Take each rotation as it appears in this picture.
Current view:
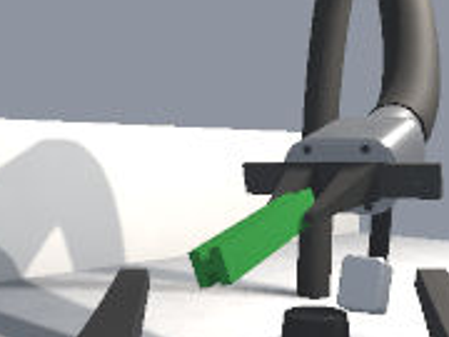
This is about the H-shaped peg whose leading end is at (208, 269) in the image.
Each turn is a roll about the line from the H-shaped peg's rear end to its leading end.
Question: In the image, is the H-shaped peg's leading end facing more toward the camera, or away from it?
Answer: toward
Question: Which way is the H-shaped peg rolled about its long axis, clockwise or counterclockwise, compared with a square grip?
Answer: counterclockwise
